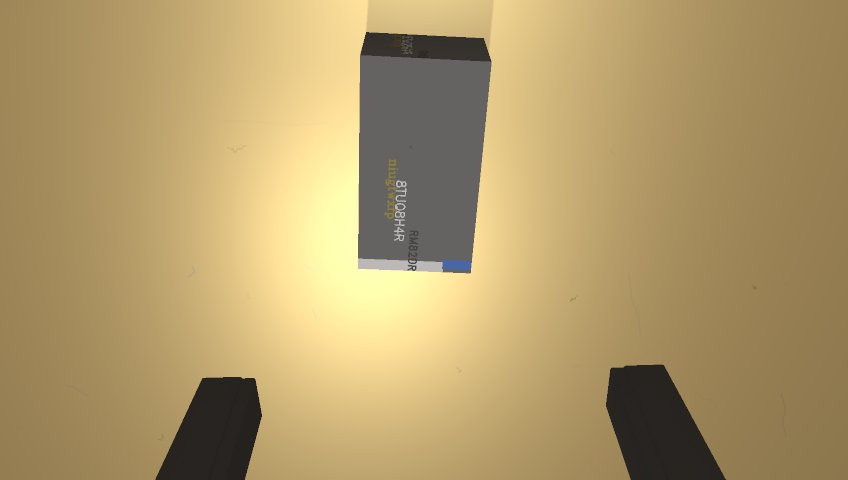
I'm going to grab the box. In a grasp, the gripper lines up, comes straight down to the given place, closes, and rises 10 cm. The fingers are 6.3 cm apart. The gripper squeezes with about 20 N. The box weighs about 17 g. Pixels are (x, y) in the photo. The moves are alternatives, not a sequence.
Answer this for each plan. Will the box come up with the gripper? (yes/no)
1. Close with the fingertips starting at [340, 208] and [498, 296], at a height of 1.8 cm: no
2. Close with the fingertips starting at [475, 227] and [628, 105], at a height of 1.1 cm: no
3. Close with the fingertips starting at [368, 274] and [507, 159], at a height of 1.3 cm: no
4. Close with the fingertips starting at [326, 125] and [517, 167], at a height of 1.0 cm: yes
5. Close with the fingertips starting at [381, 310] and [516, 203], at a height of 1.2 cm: no
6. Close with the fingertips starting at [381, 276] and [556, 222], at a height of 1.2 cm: no
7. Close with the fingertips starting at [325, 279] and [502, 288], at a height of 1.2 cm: no
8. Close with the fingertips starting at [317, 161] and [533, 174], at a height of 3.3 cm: no
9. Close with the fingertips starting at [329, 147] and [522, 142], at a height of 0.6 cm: yes
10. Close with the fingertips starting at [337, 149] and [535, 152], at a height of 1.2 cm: yes
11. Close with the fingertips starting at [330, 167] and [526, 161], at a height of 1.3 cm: yes
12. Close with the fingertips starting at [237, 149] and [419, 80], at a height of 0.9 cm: no
